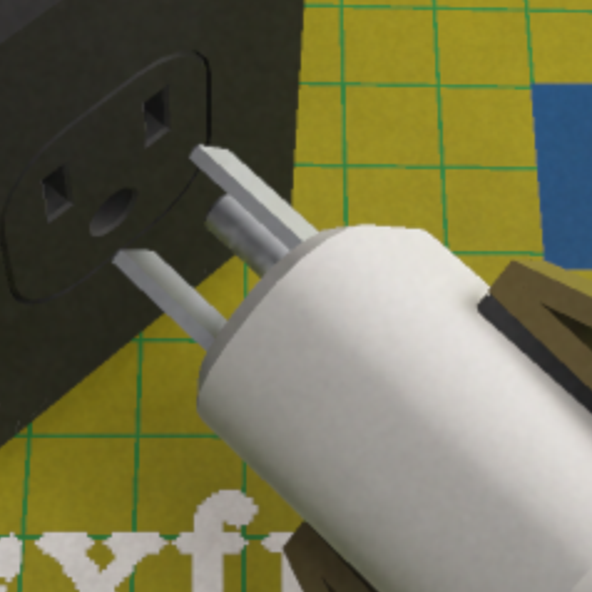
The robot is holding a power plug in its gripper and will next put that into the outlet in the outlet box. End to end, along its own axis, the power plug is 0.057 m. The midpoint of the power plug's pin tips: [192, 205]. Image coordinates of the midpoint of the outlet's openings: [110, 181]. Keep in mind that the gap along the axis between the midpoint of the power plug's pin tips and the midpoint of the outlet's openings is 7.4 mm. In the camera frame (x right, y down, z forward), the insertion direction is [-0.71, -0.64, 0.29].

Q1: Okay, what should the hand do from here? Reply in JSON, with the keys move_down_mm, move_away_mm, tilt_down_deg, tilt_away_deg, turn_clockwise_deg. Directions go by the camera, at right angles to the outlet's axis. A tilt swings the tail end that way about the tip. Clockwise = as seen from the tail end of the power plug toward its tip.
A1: {"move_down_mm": 3.8, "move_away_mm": -1.5, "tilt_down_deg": 0, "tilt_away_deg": 0, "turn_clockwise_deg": 38}
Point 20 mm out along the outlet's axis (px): [250, 312]
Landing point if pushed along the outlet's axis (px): [141, 158]
